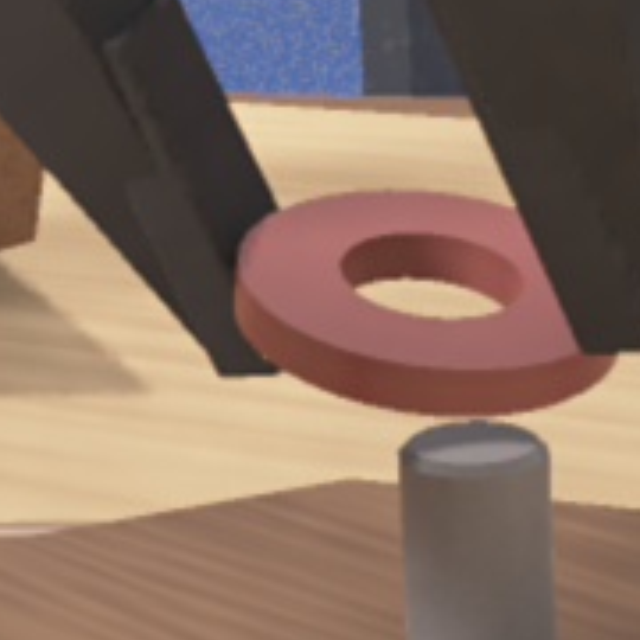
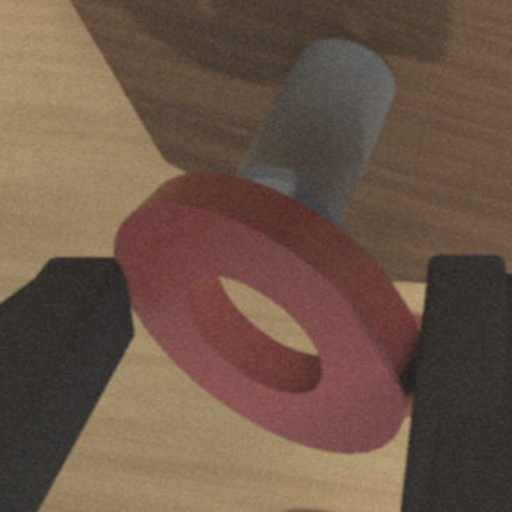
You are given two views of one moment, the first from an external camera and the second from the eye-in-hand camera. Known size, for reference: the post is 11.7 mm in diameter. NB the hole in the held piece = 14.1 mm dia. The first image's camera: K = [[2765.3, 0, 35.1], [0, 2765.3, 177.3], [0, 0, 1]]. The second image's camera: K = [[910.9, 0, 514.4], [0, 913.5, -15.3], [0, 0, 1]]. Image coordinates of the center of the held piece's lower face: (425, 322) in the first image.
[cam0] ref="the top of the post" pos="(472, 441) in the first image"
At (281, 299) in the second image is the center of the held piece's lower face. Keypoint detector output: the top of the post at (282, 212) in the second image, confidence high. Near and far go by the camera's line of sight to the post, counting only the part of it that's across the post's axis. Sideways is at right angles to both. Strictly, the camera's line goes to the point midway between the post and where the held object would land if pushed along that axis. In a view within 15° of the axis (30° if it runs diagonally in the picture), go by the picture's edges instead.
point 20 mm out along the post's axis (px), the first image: (461, 191)
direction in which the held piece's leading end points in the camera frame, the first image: [-0.04, 0.90, 0.43]
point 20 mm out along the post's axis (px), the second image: (190, 408)
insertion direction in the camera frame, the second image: [0.18, -0.61, 0.78]
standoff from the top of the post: 9.3 mm
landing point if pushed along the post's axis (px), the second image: (317, 216)
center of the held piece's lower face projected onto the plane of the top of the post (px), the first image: (431, 435)
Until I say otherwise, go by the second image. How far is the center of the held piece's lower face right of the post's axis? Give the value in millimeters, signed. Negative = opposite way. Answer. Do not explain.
3.3
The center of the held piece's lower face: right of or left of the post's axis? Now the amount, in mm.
right, 3.3 mm
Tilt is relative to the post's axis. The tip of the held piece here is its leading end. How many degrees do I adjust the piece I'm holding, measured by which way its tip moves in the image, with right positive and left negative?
-13.8°
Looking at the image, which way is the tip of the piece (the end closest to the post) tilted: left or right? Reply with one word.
right
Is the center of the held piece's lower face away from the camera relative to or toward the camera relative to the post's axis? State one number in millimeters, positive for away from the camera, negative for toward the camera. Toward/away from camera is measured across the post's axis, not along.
-1.6
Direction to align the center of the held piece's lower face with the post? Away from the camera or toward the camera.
away
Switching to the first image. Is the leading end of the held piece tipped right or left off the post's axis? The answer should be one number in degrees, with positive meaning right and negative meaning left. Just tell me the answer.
-8.5
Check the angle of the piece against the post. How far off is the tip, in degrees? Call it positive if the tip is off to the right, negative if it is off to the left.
-8.5°
